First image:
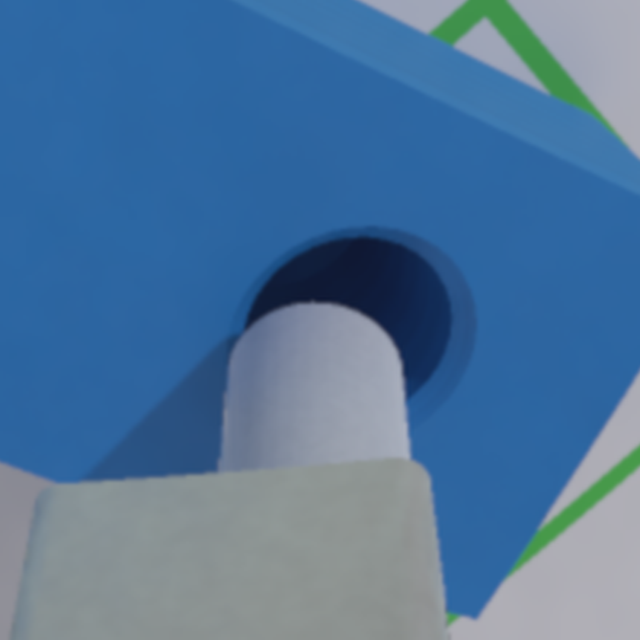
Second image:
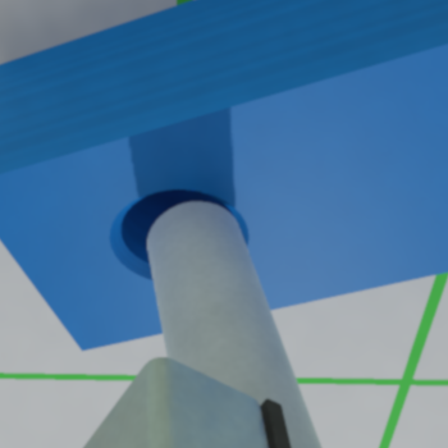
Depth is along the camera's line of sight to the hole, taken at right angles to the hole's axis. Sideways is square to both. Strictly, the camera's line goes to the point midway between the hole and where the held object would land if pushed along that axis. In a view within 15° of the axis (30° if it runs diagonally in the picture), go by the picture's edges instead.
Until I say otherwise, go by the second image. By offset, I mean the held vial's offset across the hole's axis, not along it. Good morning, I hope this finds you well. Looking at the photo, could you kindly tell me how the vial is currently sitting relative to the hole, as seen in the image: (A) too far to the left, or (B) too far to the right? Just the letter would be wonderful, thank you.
B

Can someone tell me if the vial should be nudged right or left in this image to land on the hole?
It should be nudged left.

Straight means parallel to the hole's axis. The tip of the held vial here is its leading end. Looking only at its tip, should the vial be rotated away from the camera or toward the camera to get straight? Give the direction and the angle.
Toward the camera, 11°

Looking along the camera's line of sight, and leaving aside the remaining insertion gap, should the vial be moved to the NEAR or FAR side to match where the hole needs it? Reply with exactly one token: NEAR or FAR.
FAR

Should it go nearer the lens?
No

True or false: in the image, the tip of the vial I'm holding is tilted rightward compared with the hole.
False
